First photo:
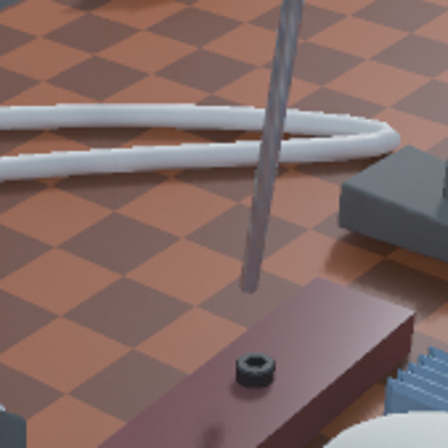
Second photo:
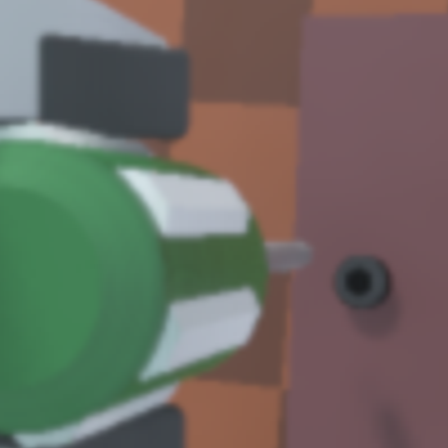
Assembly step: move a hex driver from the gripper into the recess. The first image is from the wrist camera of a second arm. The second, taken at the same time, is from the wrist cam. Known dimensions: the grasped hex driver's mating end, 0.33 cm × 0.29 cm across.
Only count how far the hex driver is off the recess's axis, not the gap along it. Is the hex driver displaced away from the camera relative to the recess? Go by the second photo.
Yes
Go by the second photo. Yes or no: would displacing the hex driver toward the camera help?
Yes
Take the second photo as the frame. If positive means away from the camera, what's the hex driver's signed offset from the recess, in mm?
+4.3 mm
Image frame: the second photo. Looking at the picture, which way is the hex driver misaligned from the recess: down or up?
Up
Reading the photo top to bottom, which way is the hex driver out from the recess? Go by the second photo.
Toward the top
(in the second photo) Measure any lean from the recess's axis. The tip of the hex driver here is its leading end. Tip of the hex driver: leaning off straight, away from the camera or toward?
Away
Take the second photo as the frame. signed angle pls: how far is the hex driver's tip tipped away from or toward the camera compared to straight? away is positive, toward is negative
+9°
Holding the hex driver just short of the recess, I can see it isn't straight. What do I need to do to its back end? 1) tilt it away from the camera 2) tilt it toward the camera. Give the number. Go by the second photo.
1
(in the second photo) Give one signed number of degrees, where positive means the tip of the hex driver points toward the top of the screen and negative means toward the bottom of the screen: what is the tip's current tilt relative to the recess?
2
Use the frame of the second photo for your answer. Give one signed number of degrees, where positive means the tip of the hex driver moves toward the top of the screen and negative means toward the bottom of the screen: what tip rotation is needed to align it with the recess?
-2
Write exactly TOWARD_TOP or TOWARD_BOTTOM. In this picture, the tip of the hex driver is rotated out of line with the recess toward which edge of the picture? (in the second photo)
TOWARD_TOP
